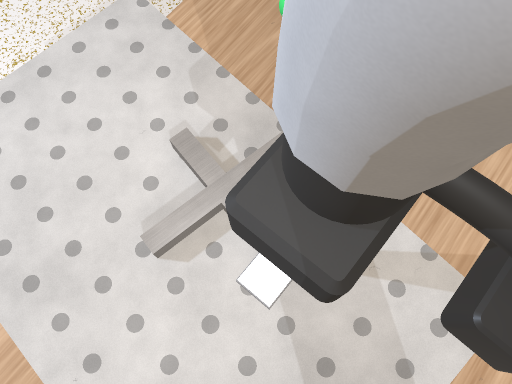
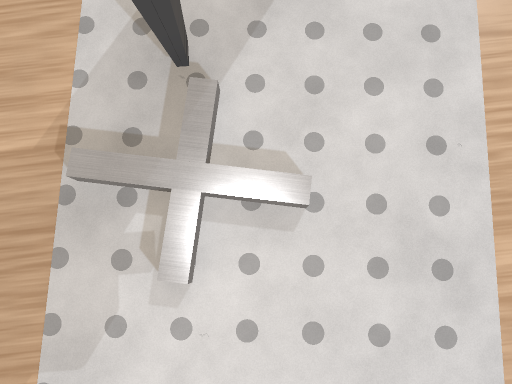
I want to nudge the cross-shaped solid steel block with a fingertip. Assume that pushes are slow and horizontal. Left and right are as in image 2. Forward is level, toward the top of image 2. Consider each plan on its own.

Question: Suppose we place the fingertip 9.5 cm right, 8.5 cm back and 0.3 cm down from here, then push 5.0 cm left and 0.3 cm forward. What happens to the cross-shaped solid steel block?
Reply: It slides along with almost no turn.

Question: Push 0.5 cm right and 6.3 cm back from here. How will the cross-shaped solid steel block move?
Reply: It slides, and turns clockwise by about 10° (seen from above).

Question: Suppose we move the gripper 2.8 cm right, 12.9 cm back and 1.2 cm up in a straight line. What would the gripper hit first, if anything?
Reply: The cross-shaped solid steel block
